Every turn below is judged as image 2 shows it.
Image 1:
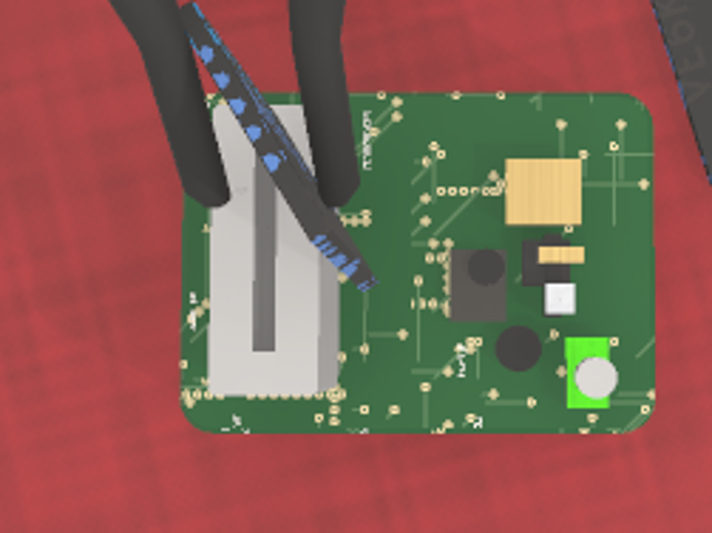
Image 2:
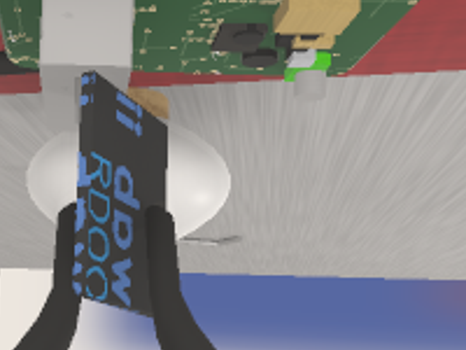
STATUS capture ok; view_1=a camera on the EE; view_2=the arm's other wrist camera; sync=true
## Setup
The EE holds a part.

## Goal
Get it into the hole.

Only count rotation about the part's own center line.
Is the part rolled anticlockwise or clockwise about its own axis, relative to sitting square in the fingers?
anticlockwise

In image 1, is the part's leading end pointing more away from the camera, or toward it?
away

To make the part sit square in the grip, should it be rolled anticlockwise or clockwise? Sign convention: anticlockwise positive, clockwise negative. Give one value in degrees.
-32
